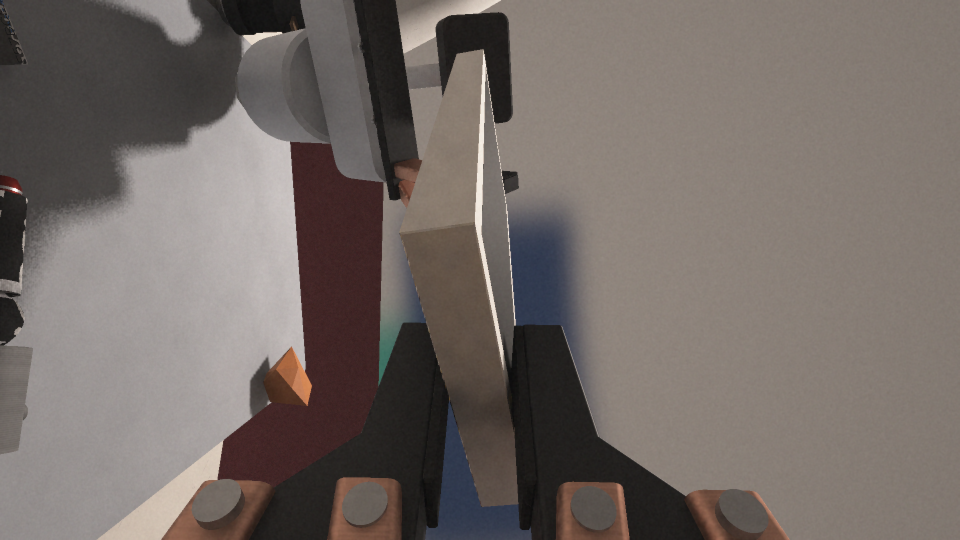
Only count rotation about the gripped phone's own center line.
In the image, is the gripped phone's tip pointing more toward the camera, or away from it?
away
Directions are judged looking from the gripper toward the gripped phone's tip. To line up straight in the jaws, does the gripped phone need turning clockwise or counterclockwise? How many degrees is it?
10° clockwise
